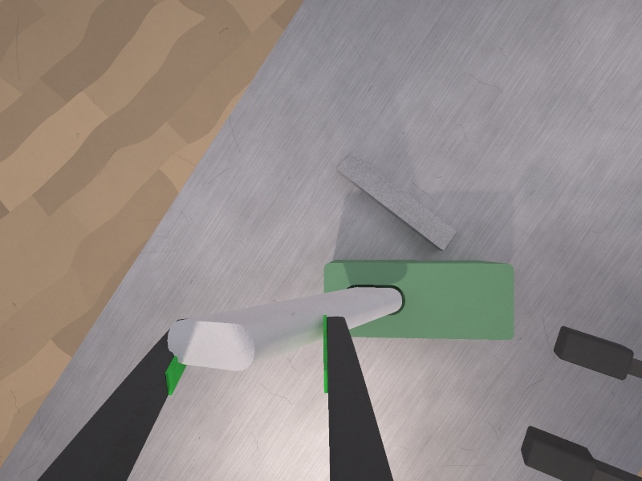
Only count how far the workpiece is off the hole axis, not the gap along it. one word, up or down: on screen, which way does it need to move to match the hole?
down

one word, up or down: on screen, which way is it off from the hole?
up

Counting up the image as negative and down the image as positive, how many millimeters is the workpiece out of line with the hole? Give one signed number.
-1.9 mm

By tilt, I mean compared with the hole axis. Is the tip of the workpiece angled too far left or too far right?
Too far right

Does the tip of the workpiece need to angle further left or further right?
Further left

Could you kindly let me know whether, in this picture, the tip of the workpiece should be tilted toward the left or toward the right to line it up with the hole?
The tip should be tilted toward the left.
